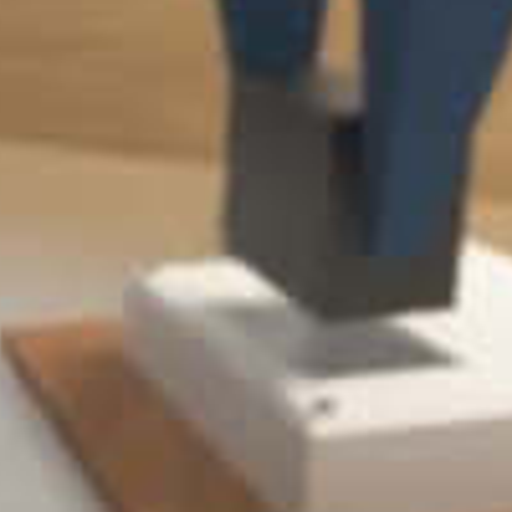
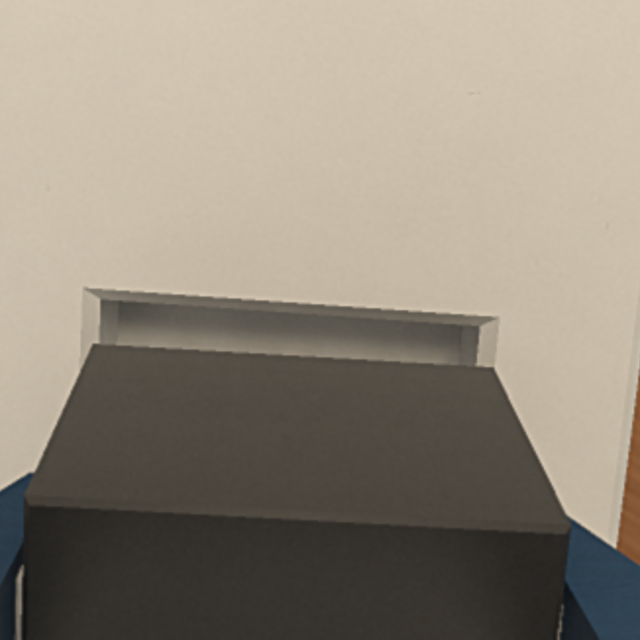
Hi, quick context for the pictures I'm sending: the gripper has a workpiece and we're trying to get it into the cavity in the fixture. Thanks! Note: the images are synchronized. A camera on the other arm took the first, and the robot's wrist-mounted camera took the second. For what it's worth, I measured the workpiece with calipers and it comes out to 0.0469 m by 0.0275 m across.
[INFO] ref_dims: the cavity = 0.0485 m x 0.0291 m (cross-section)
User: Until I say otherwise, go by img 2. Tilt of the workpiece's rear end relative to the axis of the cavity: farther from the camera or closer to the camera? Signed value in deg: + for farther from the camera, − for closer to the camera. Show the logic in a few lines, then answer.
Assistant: If it were straight, the workpiece would be seen about 25° from end-on
It's seen about 25° from end-on
Its rear end leans 25 - 25 = 0°
=> 0
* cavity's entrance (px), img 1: (325, 330)
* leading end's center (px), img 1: (329, 280)
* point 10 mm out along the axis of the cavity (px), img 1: (327, 283)
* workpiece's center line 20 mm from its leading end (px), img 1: (336, 184)
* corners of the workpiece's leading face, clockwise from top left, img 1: (224, 254), (337, 245), (452, 312), (320, 324)
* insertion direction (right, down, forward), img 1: [0.03, 0.96, 0.27]
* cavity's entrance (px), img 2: (282, 426)
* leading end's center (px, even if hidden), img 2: (286, 463)
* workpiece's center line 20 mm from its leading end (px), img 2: (287, 547)
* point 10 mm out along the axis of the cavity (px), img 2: (279, 459)
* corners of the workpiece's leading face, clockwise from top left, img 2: (98, 347), (487, 369), (466, 573), (90, 554)
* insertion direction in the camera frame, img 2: [0.01, -0.19, 0.98]
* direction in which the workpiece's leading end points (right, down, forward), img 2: [-0.02, -0.19, 0.98]
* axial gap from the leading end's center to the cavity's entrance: 10.7 mm
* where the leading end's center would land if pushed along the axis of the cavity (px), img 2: (288, 426)
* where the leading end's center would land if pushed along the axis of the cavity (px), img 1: (327, 331)
